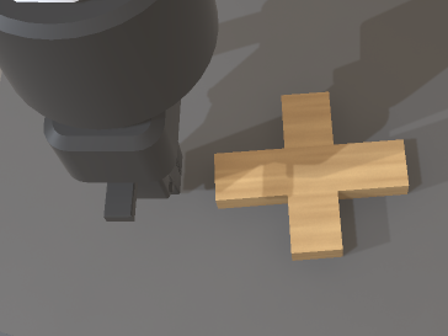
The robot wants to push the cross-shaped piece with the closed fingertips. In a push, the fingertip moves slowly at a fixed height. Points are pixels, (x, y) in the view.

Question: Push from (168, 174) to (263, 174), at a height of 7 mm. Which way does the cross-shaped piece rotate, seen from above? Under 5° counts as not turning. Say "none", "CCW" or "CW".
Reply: none
